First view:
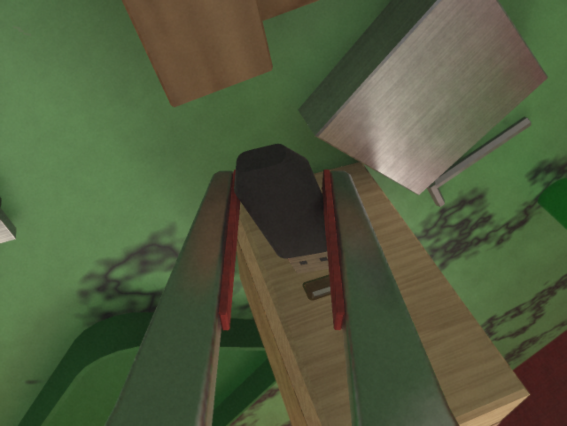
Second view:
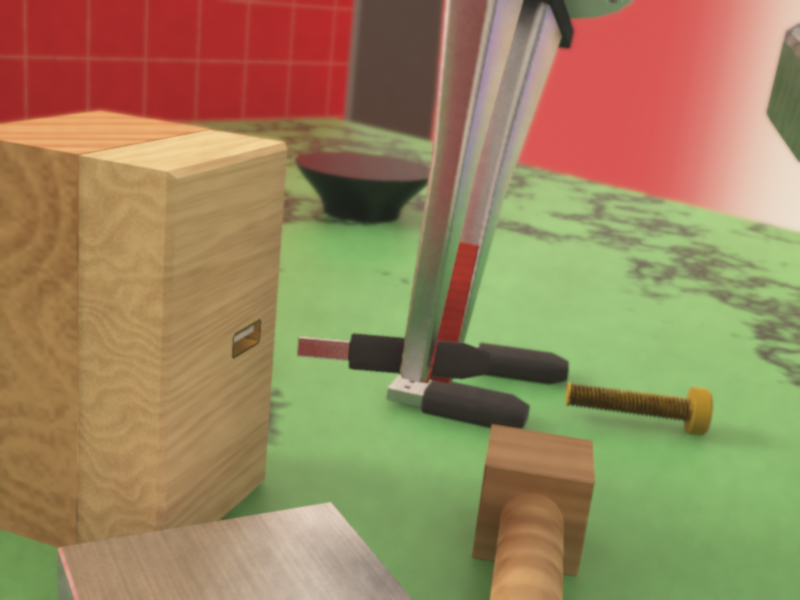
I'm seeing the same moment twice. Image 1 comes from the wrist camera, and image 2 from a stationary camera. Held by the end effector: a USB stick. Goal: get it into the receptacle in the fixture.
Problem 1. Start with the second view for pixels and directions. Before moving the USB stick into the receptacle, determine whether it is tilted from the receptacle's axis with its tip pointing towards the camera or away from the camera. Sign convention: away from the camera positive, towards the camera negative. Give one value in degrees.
-18
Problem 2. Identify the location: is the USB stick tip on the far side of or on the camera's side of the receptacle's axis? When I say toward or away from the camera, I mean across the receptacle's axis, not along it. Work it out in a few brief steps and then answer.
The second view: tip at (299, 346), receptacle at (246, 338)
The first view: tip at (318, 263), receptacle at (327, 285)
Let g be the gap along the axis, d the offset away from the second view's camera, and s the offset downward in the second view
s ≈ -1.0 mm
In the second view it looks 12.4 mm out along the axis: 0.9 g + 0.43 d = 12.4
In the first view it looks -3.3 mm across the axis (right is positive): -0.99 d - 0.14 s = -3.3
Solving: g = 12.1 mm, d = 3.5 mm
Final answer: far side
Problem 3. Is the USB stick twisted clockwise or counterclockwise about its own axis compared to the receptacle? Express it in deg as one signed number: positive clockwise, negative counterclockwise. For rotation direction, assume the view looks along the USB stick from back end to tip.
20
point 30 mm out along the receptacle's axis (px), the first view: (337, 216)
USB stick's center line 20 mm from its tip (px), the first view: (297, 224)
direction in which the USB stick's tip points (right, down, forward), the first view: [0.31, 0.55, 0.78]
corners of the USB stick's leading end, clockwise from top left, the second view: (298, 336), (302, 336), (300, 355), (296, 356)
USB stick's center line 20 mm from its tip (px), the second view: (384, 353)
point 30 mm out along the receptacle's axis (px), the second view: (364, 366)
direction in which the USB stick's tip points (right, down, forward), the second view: [-1.00, -0.09, -0.02]
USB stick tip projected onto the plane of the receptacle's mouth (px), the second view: (253, 335)
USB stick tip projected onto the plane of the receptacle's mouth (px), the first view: (315, 287)
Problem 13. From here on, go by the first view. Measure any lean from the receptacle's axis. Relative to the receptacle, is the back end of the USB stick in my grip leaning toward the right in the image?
No
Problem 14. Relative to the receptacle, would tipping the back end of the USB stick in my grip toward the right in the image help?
Yes
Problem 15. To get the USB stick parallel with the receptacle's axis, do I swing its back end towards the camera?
no
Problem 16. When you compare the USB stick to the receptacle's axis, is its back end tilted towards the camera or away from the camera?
towards
